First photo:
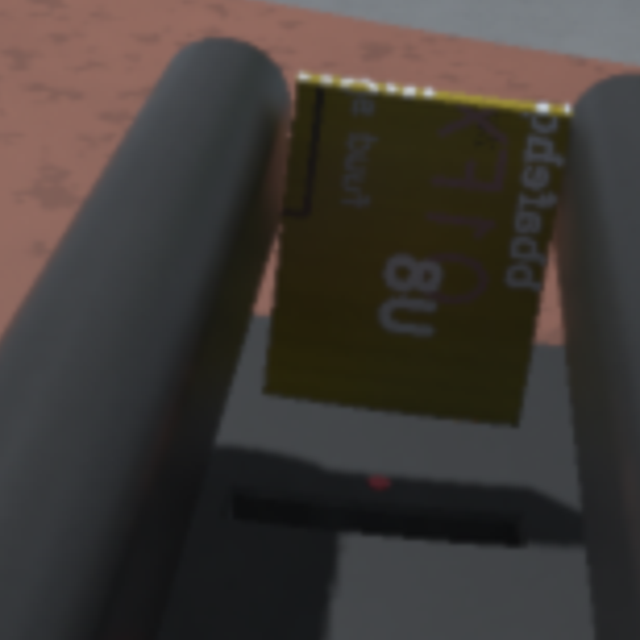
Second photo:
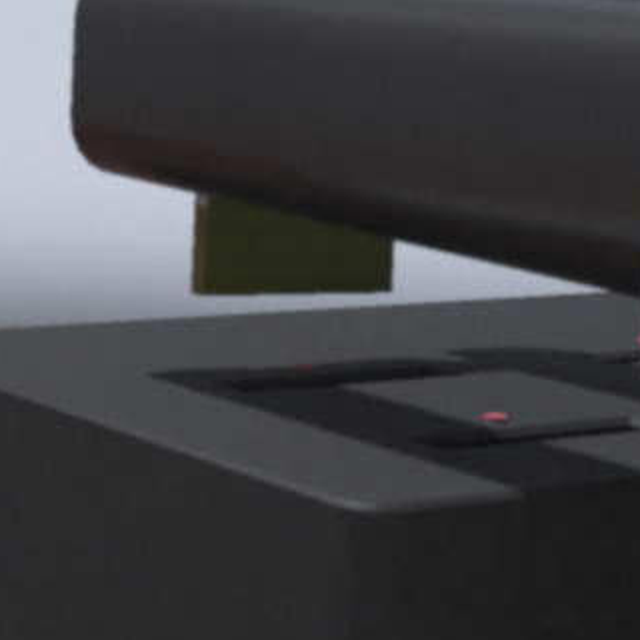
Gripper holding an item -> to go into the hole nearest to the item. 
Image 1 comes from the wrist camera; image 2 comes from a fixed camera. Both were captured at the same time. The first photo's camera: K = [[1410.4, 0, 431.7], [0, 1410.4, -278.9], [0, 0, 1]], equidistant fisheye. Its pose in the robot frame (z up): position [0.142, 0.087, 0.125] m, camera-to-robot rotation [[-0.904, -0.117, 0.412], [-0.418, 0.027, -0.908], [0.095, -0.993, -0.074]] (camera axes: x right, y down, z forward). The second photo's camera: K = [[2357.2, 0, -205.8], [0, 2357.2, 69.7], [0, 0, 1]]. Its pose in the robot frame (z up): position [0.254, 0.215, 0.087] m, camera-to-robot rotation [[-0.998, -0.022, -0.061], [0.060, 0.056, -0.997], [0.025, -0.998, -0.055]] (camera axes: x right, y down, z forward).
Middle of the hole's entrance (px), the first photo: [374, 518]
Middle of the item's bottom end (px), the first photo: [390, 408]
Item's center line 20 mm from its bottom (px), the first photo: [417, 219]
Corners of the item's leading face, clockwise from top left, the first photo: [264, 385], [518, 417], [518, 428], [261, 396]
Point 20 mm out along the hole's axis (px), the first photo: [393, 334]
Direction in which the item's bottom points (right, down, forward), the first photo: [-0.13, 0.99, 0.04]
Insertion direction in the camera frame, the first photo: [-0.10, 0.99, 0.07]
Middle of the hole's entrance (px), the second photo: [341, 378]
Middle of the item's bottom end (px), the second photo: [293, 293]
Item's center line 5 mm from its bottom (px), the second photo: [295, 244]
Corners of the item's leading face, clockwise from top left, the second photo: [190, 294], [378, 291], [392, 293], [203, 296]
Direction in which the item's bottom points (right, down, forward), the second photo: [-0.04, 1.00, 0.01]
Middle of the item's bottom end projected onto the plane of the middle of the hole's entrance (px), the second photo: [290, 364]
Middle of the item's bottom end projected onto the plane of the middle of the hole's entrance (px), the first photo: [384, 469]
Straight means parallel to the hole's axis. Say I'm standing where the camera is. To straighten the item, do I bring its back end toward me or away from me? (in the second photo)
Toward
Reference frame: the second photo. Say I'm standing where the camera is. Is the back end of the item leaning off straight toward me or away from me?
Away
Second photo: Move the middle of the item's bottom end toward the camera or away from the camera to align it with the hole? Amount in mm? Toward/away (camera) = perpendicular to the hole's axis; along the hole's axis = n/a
6.7 mm toward
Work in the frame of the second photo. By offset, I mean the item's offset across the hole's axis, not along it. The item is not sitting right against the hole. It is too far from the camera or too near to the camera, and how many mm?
Too far from the camera, by 6.7 mm.
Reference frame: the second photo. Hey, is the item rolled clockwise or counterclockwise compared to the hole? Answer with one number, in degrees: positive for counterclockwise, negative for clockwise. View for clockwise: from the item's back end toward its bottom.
0
